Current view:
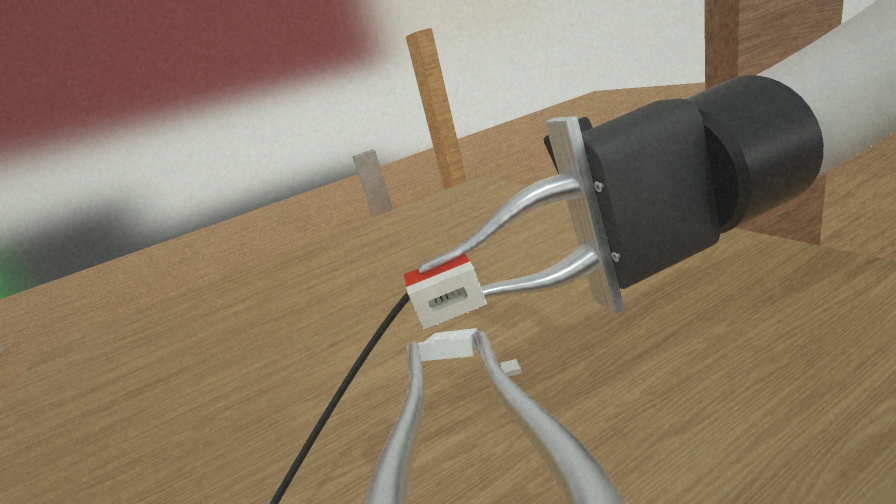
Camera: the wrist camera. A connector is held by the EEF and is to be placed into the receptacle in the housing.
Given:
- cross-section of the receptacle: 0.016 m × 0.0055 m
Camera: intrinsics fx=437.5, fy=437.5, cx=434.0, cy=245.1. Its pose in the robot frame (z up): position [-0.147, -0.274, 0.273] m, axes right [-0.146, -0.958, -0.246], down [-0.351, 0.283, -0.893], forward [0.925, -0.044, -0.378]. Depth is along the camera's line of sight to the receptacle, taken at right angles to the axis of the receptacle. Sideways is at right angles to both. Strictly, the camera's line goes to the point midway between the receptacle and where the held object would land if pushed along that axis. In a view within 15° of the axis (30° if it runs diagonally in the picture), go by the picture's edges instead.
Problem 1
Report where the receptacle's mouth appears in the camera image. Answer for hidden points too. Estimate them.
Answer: (448, 299)

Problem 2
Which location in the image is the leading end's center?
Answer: (456, 337)

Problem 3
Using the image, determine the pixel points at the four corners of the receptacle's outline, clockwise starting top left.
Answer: (427, 301), (464, 286), (468, 297), (432, 312)

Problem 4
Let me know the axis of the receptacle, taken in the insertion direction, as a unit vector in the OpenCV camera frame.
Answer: [-0.14, -0.29, 0.95]

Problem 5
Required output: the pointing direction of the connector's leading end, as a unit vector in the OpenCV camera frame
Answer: [0.30, -0.06, 0.95]

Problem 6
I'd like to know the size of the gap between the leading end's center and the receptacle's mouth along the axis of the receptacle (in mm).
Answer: 30 mm

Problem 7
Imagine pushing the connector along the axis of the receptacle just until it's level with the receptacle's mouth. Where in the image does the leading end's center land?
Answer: (442, 301)

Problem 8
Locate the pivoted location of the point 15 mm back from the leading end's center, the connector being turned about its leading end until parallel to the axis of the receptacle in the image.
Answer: (465, 361)

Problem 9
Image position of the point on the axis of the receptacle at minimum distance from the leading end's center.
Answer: (463, 335)

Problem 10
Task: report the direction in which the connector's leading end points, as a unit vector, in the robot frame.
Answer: [0.86, -0.35, -0.38]

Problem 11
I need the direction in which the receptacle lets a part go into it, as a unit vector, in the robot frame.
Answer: [1.00, 0.01, -0.07]

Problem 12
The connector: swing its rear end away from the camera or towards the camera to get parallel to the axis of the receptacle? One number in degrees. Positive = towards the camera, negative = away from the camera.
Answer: -22

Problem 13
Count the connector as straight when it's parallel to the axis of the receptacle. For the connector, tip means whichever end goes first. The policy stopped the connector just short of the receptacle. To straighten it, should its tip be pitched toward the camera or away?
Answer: Its tip should be pitched toward the camera.

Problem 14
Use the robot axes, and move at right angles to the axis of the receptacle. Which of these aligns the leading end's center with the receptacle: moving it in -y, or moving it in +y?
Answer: -y

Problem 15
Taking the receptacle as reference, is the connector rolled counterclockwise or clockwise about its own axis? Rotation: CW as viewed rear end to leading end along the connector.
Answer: clockwise

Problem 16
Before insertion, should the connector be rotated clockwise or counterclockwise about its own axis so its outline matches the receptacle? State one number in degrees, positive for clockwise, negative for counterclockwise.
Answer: -8

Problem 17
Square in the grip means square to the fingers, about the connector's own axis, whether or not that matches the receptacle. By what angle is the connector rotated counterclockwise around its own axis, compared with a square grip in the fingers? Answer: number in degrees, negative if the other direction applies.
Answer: 1

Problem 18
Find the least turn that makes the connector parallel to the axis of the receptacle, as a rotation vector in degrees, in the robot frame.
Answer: [2, -19, 21]

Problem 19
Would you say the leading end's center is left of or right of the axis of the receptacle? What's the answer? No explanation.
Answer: left

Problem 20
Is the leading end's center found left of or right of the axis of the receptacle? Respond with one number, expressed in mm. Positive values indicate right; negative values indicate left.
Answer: -2

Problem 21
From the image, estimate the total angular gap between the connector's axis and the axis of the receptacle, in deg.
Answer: 29°
